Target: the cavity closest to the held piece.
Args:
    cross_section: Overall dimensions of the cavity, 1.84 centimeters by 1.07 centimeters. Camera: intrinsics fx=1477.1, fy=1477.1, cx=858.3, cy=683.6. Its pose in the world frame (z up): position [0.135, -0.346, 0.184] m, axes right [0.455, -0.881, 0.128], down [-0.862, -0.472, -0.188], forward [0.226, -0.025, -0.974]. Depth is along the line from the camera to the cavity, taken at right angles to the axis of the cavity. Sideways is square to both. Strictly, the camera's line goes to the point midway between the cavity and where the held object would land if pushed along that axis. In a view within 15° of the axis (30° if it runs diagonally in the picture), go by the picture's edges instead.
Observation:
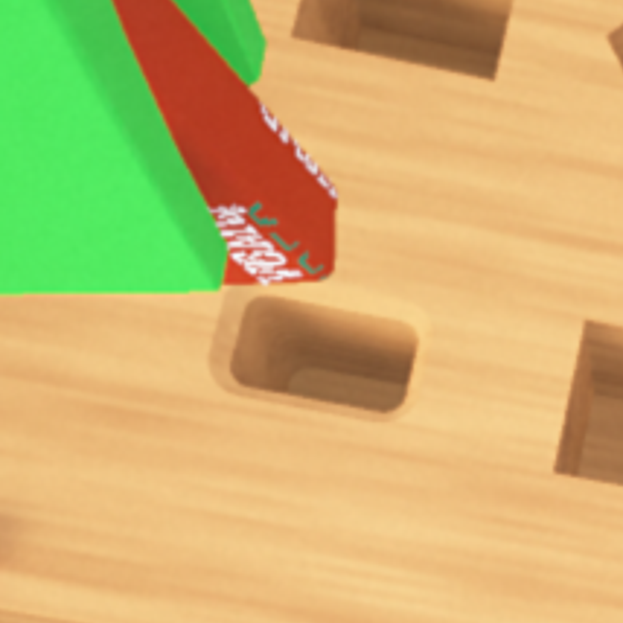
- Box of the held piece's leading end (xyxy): [141, 184, 334, 285]
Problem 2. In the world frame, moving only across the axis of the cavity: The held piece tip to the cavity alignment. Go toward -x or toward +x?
+x
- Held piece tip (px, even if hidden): (238, 235)
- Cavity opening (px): (321, 347)
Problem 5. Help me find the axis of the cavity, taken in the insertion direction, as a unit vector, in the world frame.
[0.00, 0.00, -1.00]
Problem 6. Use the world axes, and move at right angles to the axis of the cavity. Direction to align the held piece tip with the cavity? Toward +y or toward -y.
+y
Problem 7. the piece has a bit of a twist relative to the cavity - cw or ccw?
ccw
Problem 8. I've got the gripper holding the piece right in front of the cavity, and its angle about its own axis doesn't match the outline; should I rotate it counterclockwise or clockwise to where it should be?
Rotate it 10° clockwise.
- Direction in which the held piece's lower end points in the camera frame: [0.05, 0.12, 0.99]
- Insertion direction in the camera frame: [-0.13, 0.19, 0.97]
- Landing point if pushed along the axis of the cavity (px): (332, 397)
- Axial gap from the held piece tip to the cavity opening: 3.51 cm
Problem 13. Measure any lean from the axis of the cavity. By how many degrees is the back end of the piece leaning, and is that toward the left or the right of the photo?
11°, toward the left.
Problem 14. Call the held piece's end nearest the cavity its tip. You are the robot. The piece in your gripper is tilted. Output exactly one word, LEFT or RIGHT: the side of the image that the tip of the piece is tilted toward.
RIGHT
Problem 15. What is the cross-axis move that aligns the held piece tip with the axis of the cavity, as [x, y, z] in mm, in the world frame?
[4.2, 3.8, 0.0]
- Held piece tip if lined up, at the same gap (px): (225, 172)
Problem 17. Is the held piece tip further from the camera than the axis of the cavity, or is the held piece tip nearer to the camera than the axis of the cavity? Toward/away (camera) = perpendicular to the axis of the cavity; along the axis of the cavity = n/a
Nearer
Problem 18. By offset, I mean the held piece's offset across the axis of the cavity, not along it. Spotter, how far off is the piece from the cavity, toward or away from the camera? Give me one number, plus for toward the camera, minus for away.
+5.5 mm
